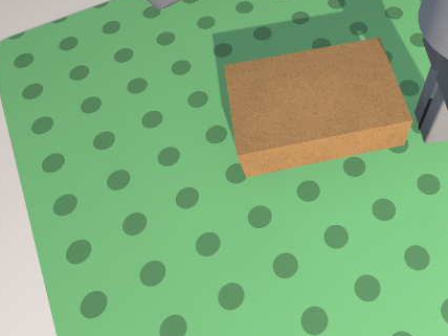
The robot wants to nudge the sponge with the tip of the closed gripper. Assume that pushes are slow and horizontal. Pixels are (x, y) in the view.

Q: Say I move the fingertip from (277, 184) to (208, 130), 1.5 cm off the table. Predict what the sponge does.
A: It slides, and turns clockwise by about 30° (seen from above).
